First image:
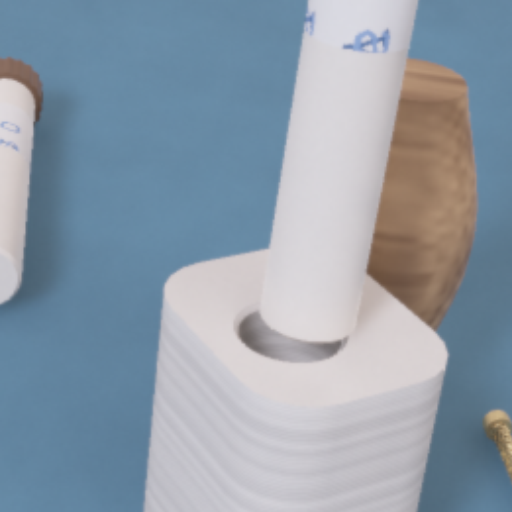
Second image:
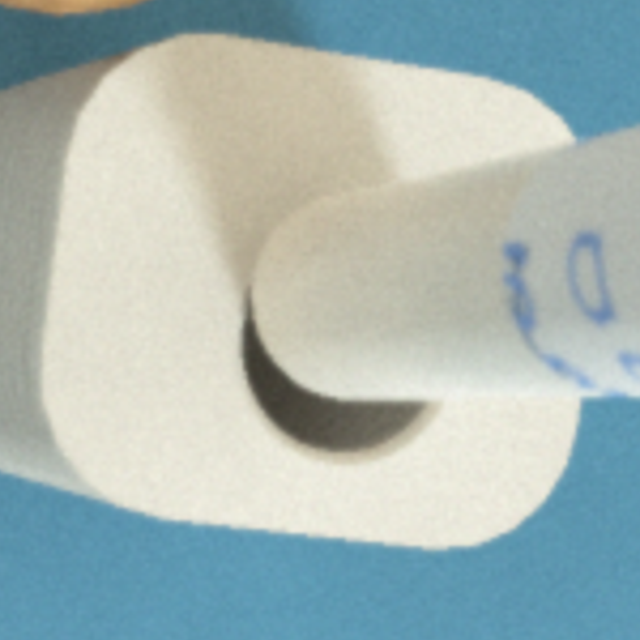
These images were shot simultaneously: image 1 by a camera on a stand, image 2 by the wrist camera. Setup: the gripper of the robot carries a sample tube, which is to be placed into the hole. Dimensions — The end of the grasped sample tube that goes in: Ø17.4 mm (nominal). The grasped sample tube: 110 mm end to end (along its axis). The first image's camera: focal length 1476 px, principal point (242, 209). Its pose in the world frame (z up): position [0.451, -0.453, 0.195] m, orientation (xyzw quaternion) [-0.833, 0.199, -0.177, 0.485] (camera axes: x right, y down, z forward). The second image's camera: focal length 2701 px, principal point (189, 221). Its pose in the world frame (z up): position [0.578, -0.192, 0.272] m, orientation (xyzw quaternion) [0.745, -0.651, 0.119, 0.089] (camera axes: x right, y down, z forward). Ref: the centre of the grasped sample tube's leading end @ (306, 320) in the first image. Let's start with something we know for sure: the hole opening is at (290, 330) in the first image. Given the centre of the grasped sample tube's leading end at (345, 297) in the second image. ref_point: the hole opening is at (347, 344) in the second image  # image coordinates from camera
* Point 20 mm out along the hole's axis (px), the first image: (304, 232)
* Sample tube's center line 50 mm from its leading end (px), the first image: (352, 60)
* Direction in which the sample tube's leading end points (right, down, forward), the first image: [-0.13, 0.89, 0.43]
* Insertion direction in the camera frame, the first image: [-0.10, 0.88, 0.47]
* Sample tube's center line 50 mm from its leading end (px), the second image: (594, 268)
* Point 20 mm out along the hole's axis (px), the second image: (436, 350)
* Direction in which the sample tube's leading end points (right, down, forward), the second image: [-0.28, 0.07, 0.96]
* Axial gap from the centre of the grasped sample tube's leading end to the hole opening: 1 mm
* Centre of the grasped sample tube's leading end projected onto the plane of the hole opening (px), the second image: (343, 297)
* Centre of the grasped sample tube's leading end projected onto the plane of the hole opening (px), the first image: (306, 323)
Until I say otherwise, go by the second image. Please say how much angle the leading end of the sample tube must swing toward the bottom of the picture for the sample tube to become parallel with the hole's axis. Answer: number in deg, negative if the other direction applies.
-2
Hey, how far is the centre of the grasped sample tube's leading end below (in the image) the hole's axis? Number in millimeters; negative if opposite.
-4
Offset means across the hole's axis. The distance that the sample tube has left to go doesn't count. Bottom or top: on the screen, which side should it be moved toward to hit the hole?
bottom
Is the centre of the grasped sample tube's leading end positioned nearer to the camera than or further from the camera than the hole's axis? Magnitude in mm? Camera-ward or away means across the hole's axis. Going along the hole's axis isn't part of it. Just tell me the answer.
Nearer, 1 mm
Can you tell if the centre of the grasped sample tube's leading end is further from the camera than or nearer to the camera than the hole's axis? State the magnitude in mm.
Nearer, 1 mm
